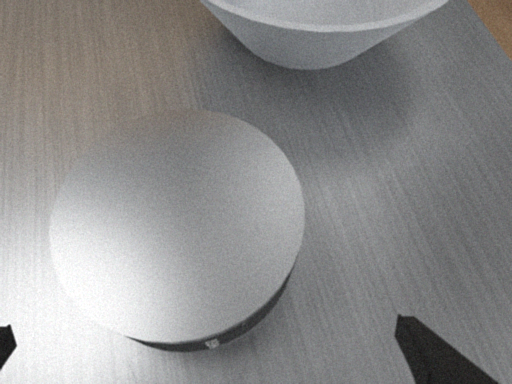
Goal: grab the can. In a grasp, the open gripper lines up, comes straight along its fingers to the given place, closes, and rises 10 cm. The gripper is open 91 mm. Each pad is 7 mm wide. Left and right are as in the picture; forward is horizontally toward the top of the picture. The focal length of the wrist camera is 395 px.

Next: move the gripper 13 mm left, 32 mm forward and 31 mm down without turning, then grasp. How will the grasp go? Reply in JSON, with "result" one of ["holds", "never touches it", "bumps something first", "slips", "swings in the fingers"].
{"result": "holds"}
